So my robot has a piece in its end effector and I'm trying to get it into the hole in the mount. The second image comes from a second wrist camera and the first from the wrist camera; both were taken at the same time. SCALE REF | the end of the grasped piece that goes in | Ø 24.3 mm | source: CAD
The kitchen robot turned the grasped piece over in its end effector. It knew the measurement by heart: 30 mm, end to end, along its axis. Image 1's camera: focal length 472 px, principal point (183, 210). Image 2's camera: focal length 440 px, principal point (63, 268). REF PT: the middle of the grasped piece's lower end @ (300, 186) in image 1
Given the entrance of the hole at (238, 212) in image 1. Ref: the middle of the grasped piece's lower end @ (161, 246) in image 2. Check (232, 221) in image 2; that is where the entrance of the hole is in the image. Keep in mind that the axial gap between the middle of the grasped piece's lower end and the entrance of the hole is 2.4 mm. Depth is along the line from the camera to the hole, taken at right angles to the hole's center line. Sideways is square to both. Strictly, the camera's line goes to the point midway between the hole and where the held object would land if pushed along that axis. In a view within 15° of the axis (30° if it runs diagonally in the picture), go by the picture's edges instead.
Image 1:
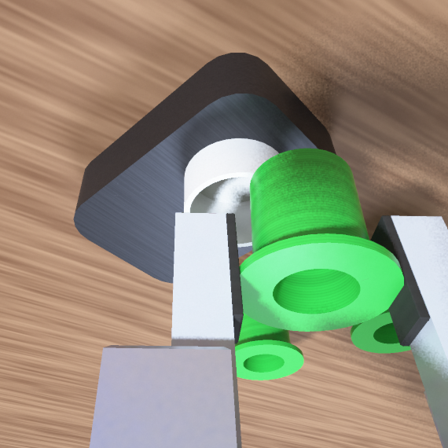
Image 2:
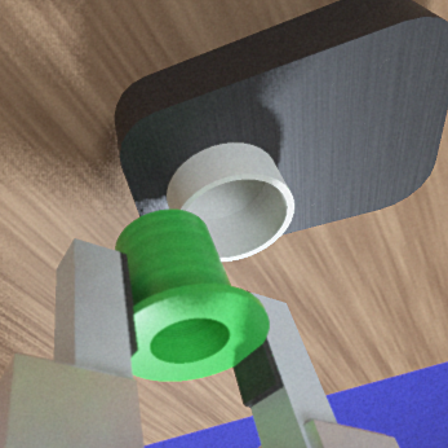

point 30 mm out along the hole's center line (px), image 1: (248, 313)
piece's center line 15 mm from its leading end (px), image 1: (307, 235)
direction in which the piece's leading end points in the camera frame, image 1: [0.06, -0.75, 0.66]
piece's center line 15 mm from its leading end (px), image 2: (174, 290)
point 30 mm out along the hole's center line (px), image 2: (269, 318)
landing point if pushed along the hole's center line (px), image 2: (160, 239)
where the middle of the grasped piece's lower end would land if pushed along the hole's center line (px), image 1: (298, 179)
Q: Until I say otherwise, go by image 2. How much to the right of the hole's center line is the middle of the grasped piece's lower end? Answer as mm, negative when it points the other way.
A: -18
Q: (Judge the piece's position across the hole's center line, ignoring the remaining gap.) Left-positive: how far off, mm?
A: 18 mm
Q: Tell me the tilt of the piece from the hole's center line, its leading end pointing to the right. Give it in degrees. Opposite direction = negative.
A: -3
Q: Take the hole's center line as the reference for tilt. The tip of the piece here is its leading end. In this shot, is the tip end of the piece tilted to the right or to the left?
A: It's tilted to the left.
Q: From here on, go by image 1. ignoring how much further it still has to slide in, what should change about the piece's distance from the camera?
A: make it farther
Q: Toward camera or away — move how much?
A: 9 mm away from the camera.
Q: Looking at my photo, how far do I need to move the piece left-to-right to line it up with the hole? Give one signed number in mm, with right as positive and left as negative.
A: -16 mm
